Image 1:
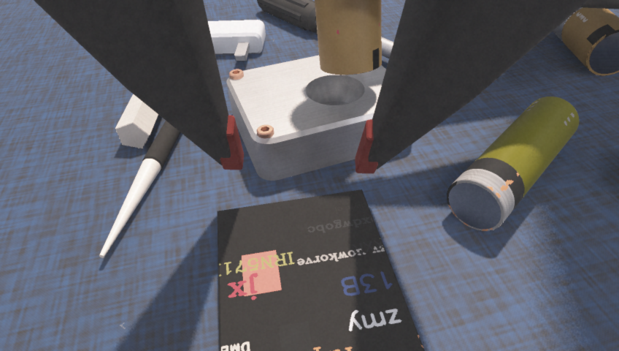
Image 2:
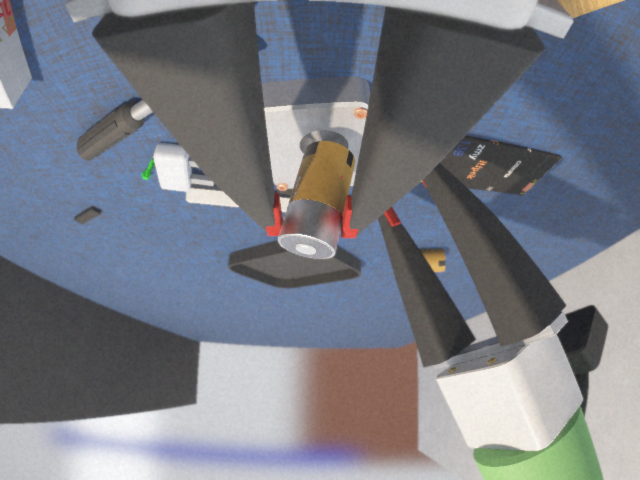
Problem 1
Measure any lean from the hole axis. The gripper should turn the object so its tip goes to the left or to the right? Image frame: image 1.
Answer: So the tip goes to the left.

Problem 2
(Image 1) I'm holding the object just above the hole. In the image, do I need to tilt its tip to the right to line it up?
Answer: No

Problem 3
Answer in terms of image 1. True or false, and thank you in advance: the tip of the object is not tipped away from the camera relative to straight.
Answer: True

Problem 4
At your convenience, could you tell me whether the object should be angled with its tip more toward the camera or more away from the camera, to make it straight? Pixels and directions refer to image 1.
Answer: Away

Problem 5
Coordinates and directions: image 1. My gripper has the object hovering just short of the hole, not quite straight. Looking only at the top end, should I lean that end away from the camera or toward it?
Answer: Toward the camera.

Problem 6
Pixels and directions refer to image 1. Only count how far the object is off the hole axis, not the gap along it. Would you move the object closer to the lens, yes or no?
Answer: No

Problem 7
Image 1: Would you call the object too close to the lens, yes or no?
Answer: Yes

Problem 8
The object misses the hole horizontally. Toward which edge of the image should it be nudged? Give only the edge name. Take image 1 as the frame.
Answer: left
